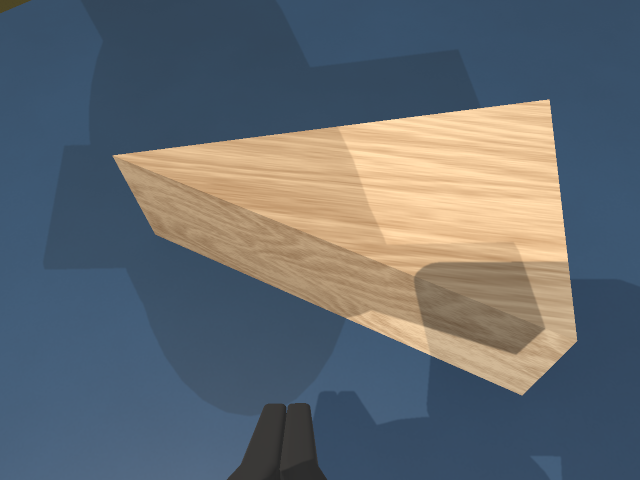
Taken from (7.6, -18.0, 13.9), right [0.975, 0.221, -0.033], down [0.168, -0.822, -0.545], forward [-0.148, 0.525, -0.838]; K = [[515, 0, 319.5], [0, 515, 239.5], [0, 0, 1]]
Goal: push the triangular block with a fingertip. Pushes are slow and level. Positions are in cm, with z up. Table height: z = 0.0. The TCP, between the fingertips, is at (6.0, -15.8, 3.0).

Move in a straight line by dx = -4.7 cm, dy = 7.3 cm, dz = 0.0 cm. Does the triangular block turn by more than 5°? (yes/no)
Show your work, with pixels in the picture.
The push goes from (288, 432) to (194, 142).
In the picture, it goes mostly up.
The center of mass is at (394, 228). Projected to the push's height, it's at (398, 205).
The push's line passes left of the center of mass.
Pushing up, left of the center of mass, turns it clockwise.
Answer: yes
